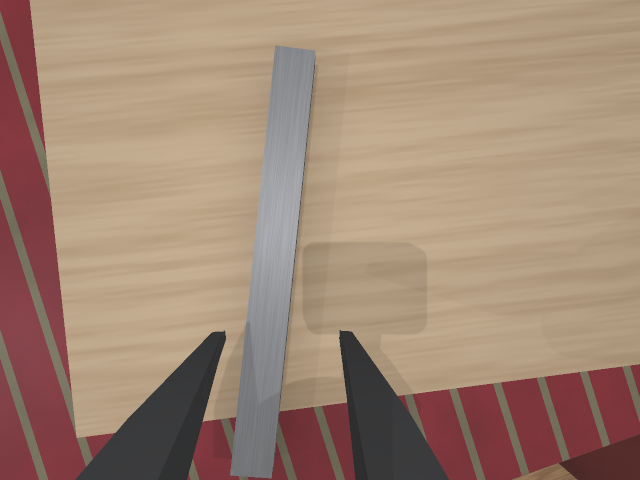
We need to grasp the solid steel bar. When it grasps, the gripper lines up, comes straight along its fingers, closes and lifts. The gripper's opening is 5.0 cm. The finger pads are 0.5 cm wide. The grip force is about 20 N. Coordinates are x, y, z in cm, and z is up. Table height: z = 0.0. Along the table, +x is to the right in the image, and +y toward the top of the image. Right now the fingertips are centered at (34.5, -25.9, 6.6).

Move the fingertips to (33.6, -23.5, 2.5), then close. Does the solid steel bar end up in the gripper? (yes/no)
no

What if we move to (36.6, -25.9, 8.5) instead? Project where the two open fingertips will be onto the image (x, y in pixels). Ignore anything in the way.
(269, 347) and (398, 347)

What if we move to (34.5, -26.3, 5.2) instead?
(232, 336) and (336, 335)

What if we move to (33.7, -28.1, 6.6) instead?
(207, 386) and (321, 385)
